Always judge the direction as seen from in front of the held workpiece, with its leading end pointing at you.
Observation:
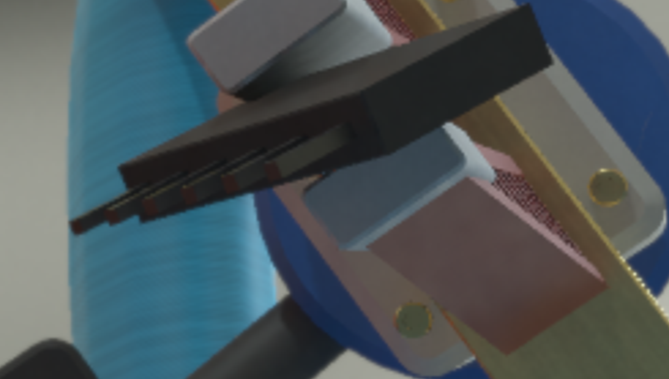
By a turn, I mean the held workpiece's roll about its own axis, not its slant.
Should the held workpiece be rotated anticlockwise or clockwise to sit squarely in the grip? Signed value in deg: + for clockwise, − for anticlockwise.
-18.9
